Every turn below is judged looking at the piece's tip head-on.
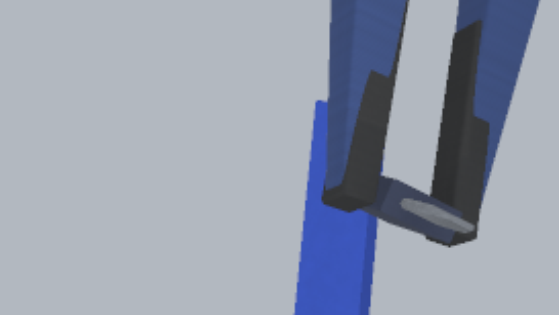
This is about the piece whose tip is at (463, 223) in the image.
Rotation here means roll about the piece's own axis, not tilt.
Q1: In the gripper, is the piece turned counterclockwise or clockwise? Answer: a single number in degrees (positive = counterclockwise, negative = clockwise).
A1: -5
